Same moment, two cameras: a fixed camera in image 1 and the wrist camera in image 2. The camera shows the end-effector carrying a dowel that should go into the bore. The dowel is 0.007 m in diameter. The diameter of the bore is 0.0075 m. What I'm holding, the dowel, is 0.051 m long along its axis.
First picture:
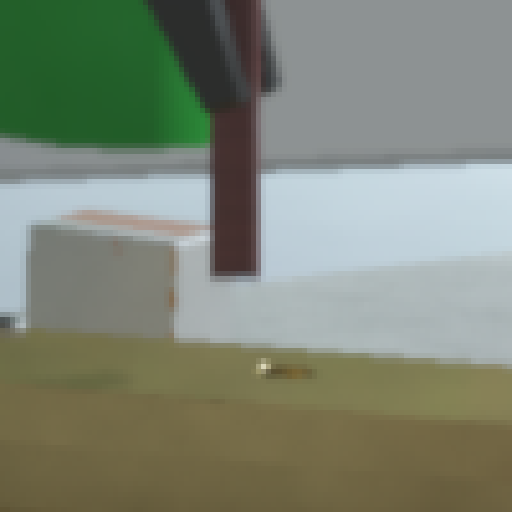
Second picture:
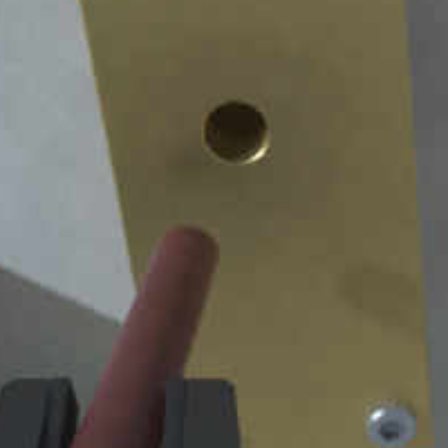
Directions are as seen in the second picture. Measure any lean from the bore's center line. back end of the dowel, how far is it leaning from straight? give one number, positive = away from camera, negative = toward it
+5.8°
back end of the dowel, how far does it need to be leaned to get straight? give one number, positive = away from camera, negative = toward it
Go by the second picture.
-5.8°
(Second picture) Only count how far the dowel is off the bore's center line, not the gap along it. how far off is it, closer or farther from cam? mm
farther, 10.2 mm
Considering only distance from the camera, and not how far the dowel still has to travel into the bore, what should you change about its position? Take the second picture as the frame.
Move it closer to the camera
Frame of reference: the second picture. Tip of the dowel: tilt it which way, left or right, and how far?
6.7° to the left
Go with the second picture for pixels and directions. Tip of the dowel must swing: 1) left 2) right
1
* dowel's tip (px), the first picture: [234, 277]
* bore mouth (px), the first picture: [287, 371]
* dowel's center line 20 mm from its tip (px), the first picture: [234, 131]
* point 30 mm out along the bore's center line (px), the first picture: [297, 151]
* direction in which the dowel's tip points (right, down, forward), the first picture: [0.00, 1.00, 0.04]
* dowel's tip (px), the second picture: [188, 253]
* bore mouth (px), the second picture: [235, 133]
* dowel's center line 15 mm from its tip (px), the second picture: [156, 340]
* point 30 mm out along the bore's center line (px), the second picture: [225, 259]
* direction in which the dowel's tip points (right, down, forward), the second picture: [0.12, -0.45, 0.88]
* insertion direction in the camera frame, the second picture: [0.00, -0.38, 0.92]
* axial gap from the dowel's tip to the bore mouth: 11.1 mm
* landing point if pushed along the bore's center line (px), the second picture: [195, 208]
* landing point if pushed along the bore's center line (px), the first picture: [231, 357]
